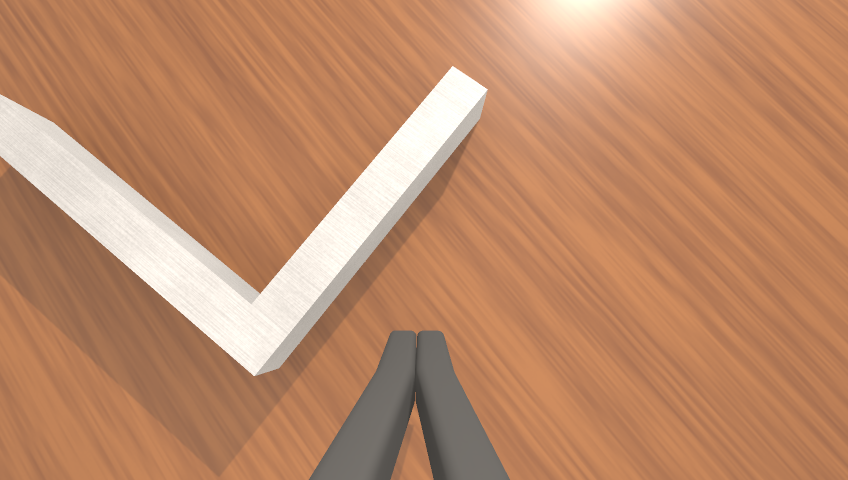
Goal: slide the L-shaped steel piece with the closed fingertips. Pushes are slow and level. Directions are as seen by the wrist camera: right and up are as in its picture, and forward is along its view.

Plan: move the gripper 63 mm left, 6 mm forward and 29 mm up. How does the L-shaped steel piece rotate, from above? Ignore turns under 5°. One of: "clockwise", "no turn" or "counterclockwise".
clockwise

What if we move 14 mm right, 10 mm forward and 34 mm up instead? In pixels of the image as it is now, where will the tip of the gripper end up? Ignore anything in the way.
[461, 234]
